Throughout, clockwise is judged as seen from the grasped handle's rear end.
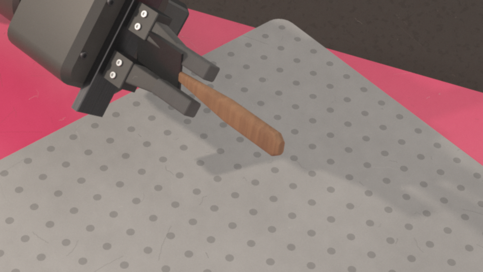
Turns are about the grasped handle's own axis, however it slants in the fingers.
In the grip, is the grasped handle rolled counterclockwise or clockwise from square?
clockwise

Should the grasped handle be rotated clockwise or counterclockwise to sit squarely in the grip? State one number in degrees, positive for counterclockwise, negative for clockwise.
31.1
